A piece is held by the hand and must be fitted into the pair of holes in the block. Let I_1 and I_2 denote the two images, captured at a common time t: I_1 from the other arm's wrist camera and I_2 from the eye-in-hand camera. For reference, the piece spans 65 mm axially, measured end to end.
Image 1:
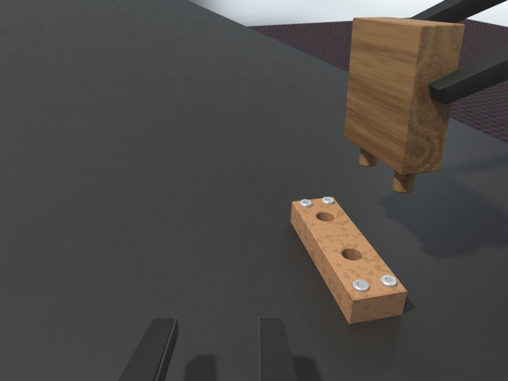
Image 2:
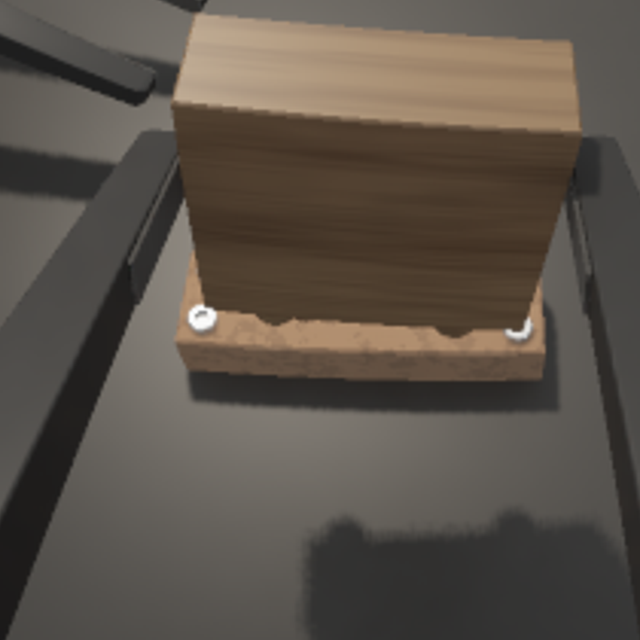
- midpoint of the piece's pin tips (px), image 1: (384, 176)
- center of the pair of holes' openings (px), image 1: (337, 233)
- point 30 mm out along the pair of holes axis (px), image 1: (345, 176)
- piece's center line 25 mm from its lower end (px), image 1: (390, 121)
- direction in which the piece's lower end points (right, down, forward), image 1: [0.01, 0.91, 0.40]
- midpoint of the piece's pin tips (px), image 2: (364, 314)
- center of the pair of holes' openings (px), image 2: (382, 304)
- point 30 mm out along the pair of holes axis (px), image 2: (374, 226)
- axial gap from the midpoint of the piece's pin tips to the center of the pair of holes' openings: 28.6 mm
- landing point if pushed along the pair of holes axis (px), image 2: (374, 382)
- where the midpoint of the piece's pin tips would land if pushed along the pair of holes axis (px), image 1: (374, 229)
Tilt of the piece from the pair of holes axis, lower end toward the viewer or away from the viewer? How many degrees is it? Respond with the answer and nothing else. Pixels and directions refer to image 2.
1° away
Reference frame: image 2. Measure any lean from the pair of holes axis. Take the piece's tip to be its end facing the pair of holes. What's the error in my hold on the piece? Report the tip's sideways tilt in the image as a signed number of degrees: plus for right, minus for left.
-5°
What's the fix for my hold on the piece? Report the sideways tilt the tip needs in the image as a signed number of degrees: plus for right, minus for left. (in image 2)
5°
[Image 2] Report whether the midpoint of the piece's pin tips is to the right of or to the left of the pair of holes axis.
left
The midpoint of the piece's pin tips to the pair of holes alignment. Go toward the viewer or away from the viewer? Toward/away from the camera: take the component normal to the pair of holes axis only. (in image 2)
away
